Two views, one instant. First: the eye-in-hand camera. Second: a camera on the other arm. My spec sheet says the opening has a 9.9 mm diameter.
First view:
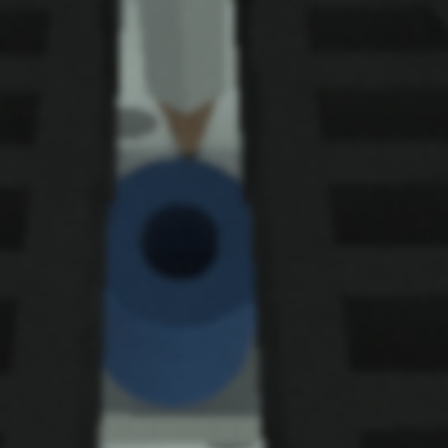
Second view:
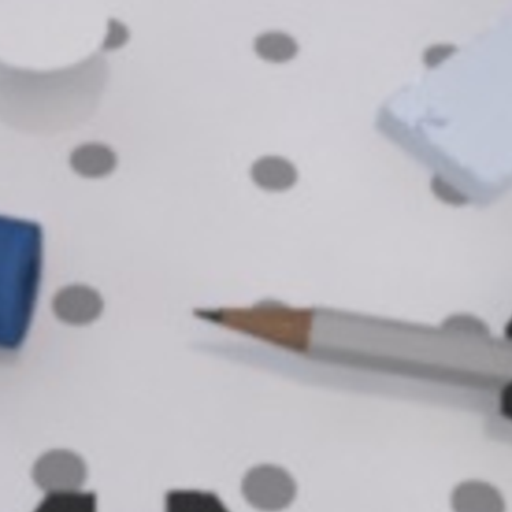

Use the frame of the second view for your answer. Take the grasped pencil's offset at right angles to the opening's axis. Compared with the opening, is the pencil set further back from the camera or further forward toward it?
Further forward

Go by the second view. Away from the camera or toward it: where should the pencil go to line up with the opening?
Away from it

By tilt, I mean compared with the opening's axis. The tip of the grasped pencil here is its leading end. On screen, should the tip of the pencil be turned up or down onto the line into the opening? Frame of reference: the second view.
up

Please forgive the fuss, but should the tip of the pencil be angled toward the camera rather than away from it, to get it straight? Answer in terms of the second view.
No

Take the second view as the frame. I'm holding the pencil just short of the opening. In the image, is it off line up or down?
up

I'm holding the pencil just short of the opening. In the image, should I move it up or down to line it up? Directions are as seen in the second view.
down
